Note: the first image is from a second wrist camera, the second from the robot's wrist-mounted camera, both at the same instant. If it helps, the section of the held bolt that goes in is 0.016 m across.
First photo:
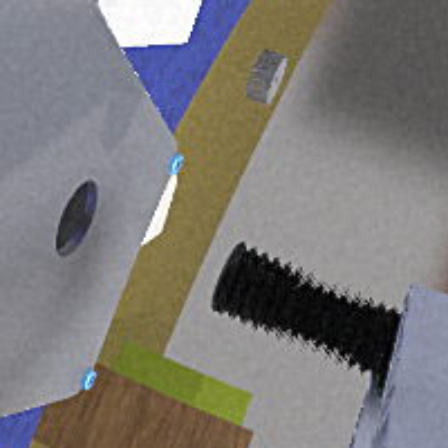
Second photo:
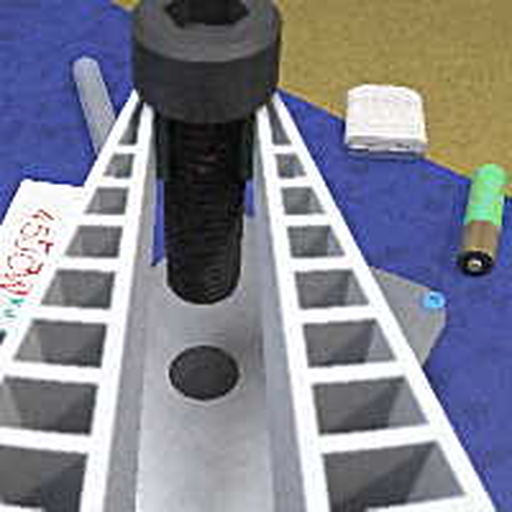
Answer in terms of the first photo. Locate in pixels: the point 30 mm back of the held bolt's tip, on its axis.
(362, 334)

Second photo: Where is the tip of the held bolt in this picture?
(203, 278)

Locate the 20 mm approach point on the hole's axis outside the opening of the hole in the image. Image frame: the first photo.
(160, 257)

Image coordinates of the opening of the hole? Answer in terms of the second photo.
(204, 372)

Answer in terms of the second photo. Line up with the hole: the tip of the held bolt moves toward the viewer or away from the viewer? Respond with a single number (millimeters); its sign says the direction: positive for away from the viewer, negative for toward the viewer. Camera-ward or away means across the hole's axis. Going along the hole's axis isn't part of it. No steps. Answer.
-3

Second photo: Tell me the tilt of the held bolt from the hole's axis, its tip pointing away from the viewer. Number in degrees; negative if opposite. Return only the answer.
3

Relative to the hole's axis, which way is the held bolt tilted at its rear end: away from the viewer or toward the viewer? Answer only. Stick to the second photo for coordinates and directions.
Toward

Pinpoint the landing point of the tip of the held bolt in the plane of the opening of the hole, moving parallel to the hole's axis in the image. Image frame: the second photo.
(203, 362)

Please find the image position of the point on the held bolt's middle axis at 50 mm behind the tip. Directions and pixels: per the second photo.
(205, 100)

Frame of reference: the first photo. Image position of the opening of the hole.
(77, 218)

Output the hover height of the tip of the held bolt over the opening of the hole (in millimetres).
33 mm

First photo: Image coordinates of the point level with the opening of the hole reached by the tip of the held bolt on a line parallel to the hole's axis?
(85, 212)

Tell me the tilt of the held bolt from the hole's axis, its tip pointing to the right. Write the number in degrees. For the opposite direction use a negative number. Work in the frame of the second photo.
0

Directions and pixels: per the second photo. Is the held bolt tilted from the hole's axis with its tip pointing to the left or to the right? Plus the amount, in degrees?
0°

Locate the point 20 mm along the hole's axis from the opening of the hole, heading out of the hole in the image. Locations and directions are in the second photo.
(204, 326)

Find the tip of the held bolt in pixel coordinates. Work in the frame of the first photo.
(226, 275)

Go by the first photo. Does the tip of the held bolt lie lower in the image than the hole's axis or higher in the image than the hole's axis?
Higher

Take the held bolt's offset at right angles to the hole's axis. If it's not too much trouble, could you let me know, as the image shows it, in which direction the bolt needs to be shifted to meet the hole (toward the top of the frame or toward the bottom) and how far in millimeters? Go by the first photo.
Toward the bottom of the frame, 2 mm
